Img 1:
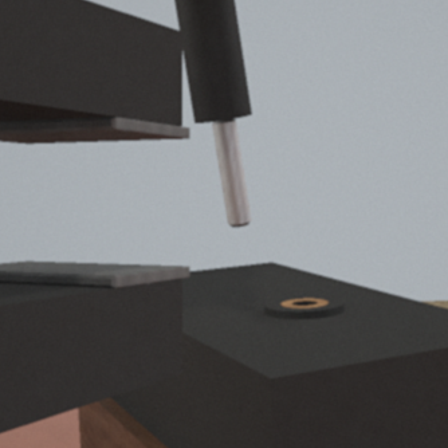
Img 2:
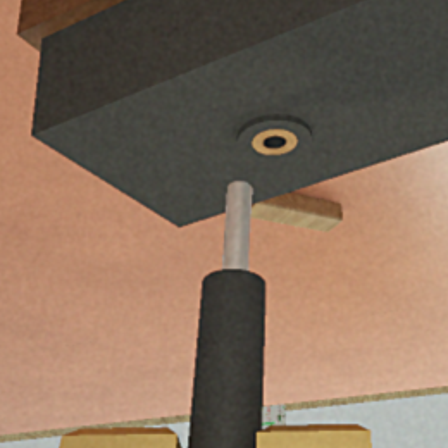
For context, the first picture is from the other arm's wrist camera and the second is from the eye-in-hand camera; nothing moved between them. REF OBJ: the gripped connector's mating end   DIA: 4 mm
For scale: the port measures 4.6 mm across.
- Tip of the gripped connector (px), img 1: (240, 225)
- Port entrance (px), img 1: (304, 303)
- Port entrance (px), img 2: (274, 142)
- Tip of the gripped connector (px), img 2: (239, 185)
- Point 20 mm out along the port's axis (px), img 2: (283, 238)
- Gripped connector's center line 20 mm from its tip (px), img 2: (233, 296)
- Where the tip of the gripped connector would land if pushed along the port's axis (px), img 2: (235, 111)
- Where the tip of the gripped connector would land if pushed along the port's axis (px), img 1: (244, 313)
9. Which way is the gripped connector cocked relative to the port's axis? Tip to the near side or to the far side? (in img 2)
Far side
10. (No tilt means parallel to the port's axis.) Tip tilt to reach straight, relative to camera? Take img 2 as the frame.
6° toward the camera.
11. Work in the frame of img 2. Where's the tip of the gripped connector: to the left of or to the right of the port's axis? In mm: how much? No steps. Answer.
6.5 mm left
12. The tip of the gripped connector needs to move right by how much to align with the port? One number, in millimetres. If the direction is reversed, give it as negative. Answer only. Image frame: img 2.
6.5
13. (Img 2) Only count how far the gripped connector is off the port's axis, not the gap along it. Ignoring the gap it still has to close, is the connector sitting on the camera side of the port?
Yes
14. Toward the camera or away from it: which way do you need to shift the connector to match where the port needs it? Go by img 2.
Away
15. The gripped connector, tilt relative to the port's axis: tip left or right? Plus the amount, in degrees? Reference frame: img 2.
5° right
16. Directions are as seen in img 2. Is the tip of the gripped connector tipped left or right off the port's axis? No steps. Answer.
Right
